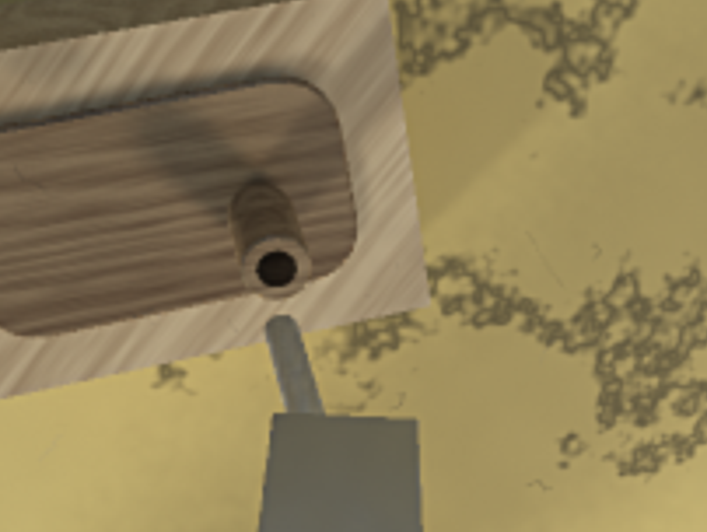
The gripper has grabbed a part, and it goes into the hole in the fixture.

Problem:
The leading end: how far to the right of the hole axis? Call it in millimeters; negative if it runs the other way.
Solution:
-2.0

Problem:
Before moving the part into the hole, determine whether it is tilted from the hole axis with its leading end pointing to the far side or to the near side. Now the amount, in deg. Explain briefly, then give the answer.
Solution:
If it were straight, the part would be seen about 31° from end-on
It's seen about 35° from end-on
Its rear end leans 35 - 31 = 4° to the far side, so its leading end points to the near side
Answer: 4° to the near side

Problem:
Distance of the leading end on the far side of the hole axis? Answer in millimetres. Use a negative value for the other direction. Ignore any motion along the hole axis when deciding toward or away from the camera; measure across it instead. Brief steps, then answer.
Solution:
Leading end at (281, 329), hole at (276, 269)
Gap along the axis ≈ 15.6 mm
Pushed straight in, it lands at (268, 283)
Its miss has a component of 11.9 px to the far side
Scale that way ≈ 5.26 px/mm
Offset = 11.9 / 5.26 = 2.3 mm
Answer: +2.3

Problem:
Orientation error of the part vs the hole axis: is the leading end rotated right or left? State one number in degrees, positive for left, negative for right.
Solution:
0
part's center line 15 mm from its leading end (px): (296, 382)
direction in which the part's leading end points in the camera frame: [-0.29, -0.63, 0.72]
